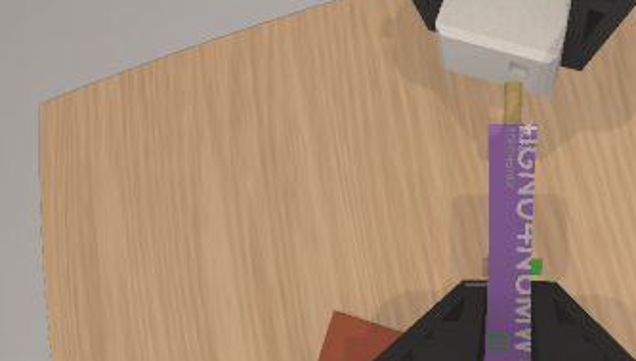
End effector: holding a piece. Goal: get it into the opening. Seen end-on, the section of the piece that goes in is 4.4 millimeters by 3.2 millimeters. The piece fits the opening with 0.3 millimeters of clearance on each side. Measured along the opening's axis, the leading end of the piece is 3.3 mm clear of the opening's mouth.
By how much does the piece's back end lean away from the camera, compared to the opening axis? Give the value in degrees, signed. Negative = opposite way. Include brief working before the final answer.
If it were straight, the piece would be seen about 67° from end-on
It's seen about 73° from end-on
Its back end leans 73 - 67 = 6° away from the camera, so its tip points towards the camera
Answer: 6

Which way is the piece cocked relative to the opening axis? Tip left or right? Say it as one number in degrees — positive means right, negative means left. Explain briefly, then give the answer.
Tip at [513, 84]
30 mm back along its center line: [510, 250]
If it were straight, that would be at [463, 239]
The difference has a component of 47.9 px right
At about 5.81 px/mm, that's 47.9 / 5.81 = 8.2 mm
Its back end leans asin(8.2 / 30) = 16° that way, so its tip points left
Answer: -16

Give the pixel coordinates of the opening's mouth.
[518, 69]

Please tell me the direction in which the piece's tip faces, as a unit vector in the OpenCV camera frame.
[0.02, -0.99, 0.16]

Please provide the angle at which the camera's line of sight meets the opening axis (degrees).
65°

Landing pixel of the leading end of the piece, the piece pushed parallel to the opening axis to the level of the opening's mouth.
[518, 69]
